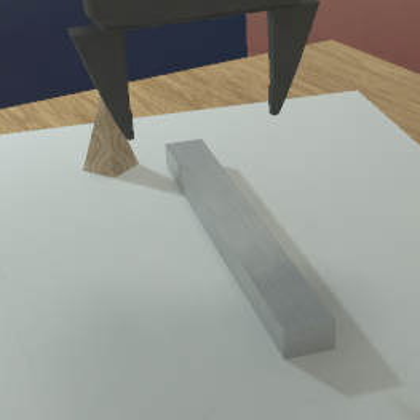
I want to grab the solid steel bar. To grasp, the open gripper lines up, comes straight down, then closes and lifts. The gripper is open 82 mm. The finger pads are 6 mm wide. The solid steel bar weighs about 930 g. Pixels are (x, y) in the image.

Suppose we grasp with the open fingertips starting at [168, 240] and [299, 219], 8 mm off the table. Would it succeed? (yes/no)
yes
